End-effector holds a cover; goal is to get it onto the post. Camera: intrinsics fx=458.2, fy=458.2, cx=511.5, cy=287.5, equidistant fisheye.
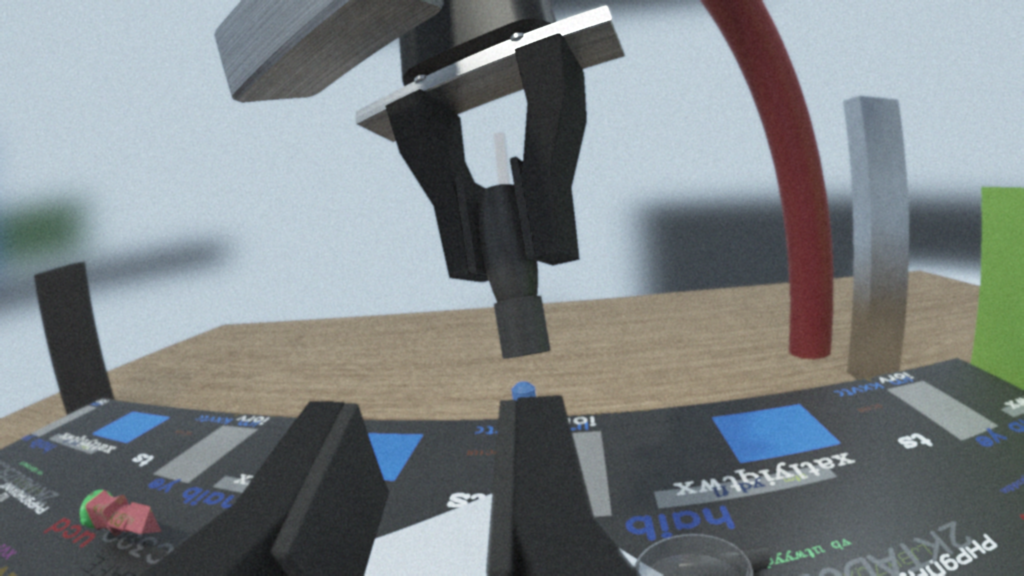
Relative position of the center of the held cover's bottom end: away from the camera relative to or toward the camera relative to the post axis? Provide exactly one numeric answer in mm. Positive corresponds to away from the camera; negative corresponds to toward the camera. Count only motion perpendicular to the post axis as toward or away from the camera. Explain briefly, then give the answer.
Leading end at [526, 354], post at [522, 383]
Gap along the axis ≈ 9.6 mm
Pushed straight on, it lands at [529, 387]
Its miss has a component of 4.6 px toward the camera
Scale that way ≈ 1.32 px/mm
Offset = 4.6 / 1.32 = 3.5 mm
=> -3.5
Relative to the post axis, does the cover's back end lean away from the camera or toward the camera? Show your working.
If it were straight, the cover would be seen about 72° from end-on
It's seen about 89° from end-on
Its back end leans 89 - 72 = 17° away from the camera, so its leading end points toward the camera
=> Away
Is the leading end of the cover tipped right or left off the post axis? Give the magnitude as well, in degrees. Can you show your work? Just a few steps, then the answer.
Leading end at [526, 354]
30 mm back along its center line: [508, 247]
If it were straight, that would be at [515, 243]
The difference has a component of 7.7 px left
At about 3.75 px/mm, that's 7.7 / 3.75 = 2.1 mm
Its back end leans asin(2.1 / 30) = 4° that way, so its leading end points right
=> Right, 4°
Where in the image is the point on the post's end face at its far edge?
[522, 381]
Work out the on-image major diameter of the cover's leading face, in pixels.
49 px
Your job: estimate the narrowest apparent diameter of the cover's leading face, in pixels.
1 px
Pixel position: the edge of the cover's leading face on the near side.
[526, 355]
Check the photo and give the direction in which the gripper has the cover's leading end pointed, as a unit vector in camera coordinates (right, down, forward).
[0.16, 0.98, -0.13]
